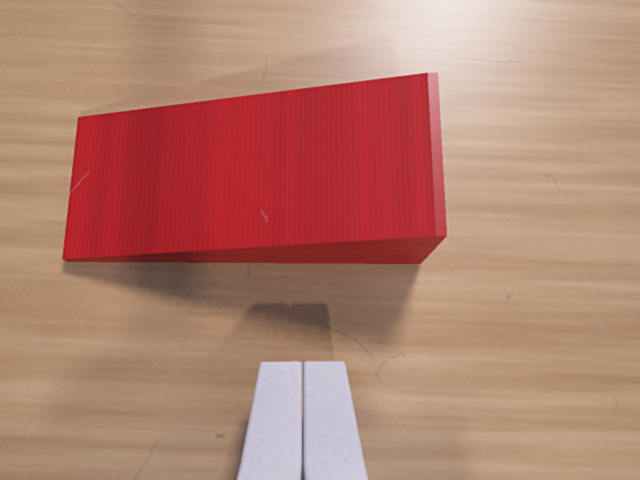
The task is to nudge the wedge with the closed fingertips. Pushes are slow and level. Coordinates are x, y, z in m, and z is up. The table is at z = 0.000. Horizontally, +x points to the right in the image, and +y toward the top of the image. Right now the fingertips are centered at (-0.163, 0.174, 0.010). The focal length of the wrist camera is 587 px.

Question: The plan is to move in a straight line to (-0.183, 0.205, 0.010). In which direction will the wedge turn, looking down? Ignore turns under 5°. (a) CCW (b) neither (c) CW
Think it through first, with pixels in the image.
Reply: The push goes from (302, 377) to (200, 217).
In the image, it goes mostly up.
The center of mass is at (291, 179).
The push's line passes left of the center of mass.
Pushing up, left of the center of mass, turns it clockwise.
Answer: c
